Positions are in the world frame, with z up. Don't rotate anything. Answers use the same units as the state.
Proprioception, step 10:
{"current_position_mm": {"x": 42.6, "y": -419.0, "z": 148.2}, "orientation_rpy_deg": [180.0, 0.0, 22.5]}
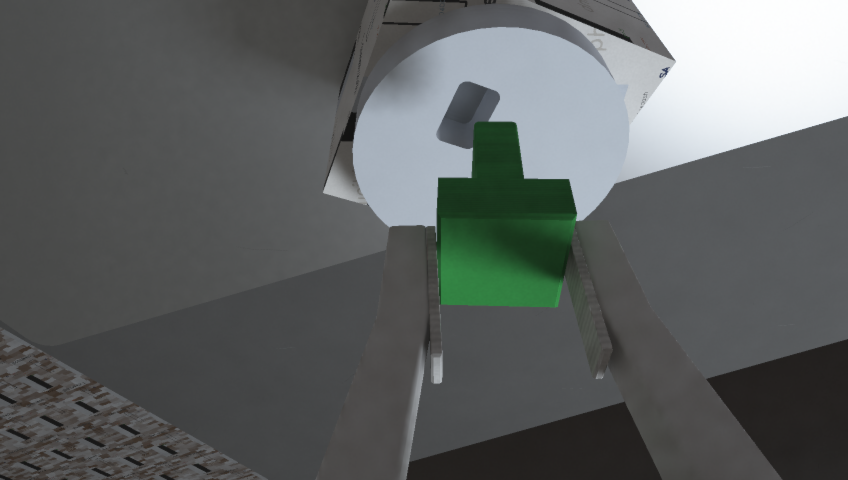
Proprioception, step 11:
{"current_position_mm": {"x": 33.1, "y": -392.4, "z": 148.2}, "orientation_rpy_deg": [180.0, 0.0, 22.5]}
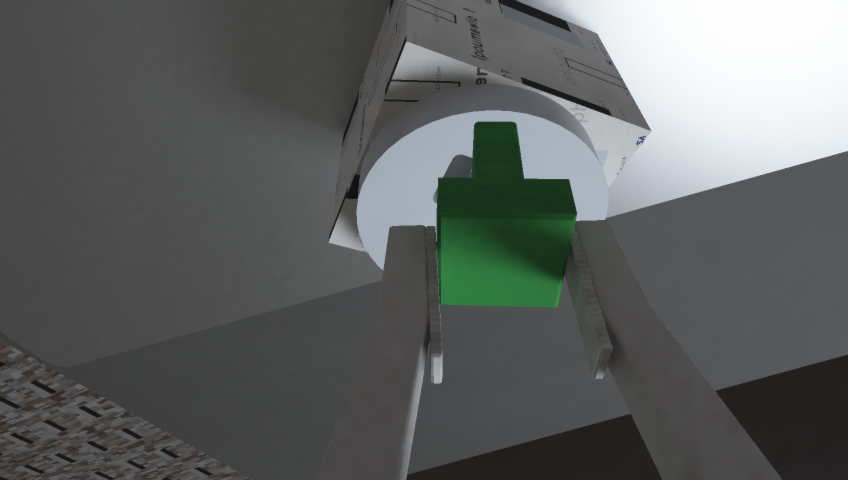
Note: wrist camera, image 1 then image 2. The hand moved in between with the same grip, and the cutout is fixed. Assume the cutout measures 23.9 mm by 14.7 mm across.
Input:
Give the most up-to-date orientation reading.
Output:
[180.0, 0.0, 22.5]
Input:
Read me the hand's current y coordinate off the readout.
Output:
-392.4
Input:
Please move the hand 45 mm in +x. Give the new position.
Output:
{"x": 78.1, "y": -392.4, "z": 148.2}
